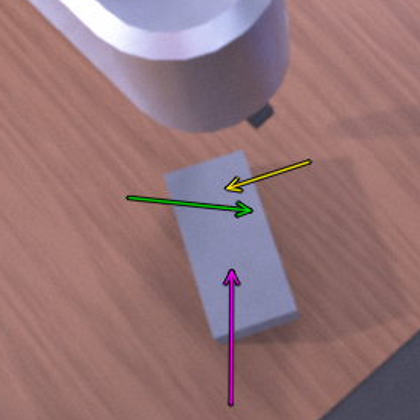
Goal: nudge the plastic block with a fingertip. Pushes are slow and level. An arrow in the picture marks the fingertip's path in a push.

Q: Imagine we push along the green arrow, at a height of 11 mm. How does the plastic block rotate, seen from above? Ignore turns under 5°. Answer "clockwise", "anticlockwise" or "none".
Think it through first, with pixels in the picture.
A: The push goes from [128, 197] to [249, 210].
In the picture, it goes mostly right.
The center of mass is at [231, 246].
The push's line passes above the center of mass.
Pushing right, above the center of mass, turns it clockwise.
Answer: clockwise
